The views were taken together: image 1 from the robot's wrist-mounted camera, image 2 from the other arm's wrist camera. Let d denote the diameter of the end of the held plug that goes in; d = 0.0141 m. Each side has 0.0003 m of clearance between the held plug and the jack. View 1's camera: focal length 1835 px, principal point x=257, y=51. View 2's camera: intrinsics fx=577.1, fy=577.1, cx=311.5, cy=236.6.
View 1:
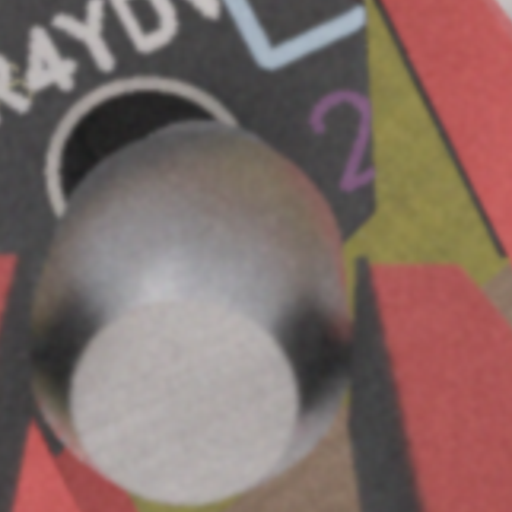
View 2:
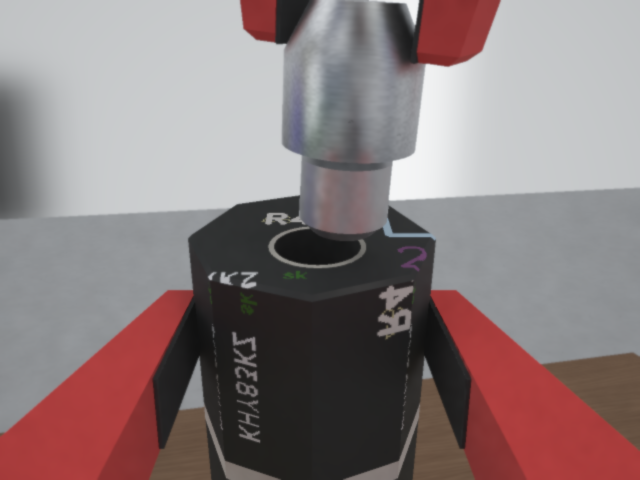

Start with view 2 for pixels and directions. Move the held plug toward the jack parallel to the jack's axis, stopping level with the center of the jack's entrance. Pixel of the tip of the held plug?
x=341, y=251
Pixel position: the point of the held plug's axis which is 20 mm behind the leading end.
x=351, y=104
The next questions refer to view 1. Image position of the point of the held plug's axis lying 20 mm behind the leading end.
x=194, y=304
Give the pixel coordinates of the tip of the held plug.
x=204, y=199
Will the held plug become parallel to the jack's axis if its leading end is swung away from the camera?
No
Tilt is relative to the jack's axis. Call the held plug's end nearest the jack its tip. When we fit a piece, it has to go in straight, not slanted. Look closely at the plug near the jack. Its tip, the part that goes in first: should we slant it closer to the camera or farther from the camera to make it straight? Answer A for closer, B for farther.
A
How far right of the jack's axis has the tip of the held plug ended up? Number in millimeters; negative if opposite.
4.5
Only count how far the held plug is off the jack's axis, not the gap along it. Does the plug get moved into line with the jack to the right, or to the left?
left
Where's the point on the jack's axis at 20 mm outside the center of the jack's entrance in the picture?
x=122, y=283
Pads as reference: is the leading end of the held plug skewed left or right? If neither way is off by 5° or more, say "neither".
neither
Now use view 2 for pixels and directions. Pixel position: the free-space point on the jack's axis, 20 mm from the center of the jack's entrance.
x=317, y=128
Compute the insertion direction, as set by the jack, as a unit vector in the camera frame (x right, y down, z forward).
[0.00, 0.91, 0.41]
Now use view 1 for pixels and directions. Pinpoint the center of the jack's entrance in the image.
x=150, y=176
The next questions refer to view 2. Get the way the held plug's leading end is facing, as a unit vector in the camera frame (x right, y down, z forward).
[-0.05, 0.92, 0.40]
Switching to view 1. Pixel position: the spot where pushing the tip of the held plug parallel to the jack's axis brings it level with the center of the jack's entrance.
x=208, y=179
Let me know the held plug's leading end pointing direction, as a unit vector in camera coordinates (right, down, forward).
[0.01, -0.27, 0.96]
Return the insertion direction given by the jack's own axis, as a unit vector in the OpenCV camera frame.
[0.04, -0.30, 0.95]
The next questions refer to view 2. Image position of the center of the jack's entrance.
x=317, y=245
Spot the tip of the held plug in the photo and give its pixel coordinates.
x=342, y=228
